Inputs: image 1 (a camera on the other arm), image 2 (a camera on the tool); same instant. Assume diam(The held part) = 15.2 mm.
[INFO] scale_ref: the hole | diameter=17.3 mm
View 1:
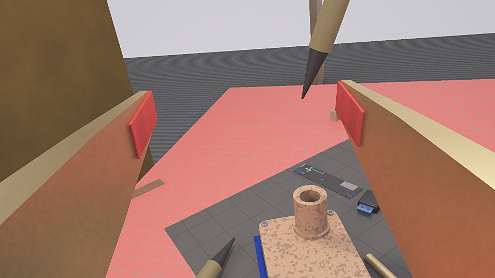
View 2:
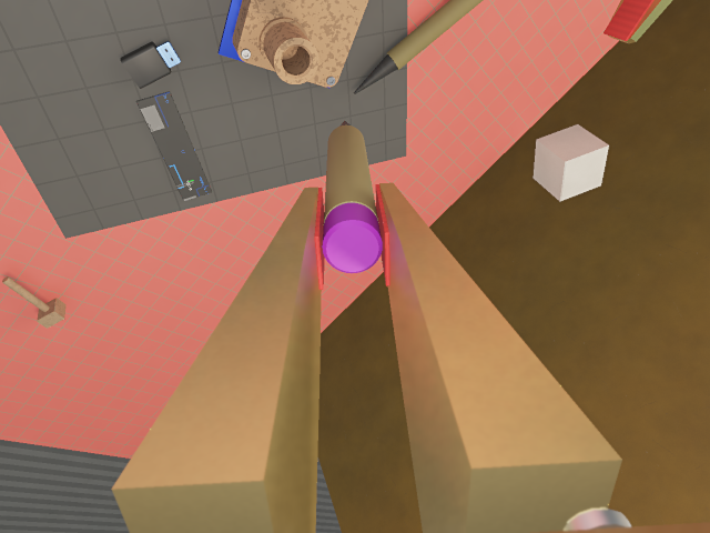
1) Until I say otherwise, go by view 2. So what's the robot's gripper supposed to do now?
Swing the held part's back end 17° right and 12° down in the image, pivoting on its leading end. Move the held part 1.9 mm left. Then slide it straight in.

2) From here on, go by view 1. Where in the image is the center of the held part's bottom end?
(302, 98)

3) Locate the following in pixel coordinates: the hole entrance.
(309, 194)

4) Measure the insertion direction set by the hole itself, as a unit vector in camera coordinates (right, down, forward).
[0.12, 0.89, 0.44]

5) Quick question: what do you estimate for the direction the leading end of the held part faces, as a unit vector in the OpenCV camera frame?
[-0.24, 0.85, 0.46]

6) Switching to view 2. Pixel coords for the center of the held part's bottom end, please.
(344, 122)

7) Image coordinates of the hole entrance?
(296, 61)

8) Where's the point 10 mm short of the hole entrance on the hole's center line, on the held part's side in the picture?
(301, 67)

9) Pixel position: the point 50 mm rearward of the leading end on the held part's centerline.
(346, 152)

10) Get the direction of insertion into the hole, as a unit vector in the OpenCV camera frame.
[-0.33, -0.62, 0.71]

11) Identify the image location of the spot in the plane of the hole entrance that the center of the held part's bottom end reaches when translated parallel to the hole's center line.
(299, 61)

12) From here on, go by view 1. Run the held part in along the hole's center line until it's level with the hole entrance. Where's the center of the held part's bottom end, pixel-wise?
(308, 195)
